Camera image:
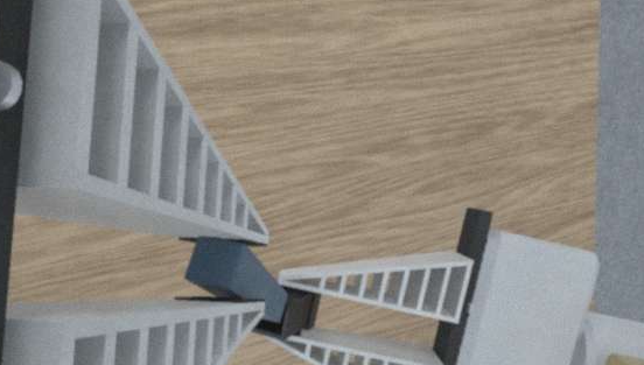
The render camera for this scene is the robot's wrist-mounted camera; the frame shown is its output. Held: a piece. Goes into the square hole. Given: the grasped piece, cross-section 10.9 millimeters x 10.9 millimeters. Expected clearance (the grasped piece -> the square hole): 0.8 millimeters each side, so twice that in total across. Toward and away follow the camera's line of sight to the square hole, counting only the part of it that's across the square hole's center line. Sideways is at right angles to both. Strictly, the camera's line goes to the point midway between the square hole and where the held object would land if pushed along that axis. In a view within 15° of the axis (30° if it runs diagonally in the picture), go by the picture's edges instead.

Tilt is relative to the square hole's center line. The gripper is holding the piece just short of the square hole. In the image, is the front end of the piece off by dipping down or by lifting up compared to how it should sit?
down

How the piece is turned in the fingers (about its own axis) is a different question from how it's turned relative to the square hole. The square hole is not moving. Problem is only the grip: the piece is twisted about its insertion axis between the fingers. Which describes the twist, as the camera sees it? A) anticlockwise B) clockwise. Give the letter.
B

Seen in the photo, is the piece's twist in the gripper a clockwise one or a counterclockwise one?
It's a clockwise twist.

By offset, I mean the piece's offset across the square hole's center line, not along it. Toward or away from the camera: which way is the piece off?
Toward the camera

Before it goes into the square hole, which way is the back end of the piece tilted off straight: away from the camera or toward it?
The back end is tilted 18.2° toward the camera.

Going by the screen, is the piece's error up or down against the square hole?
The error is up on the screen.

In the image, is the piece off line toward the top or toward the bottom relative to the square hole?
Toward the top

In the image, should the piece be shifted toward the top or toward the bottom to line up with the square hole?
Toward the bottom
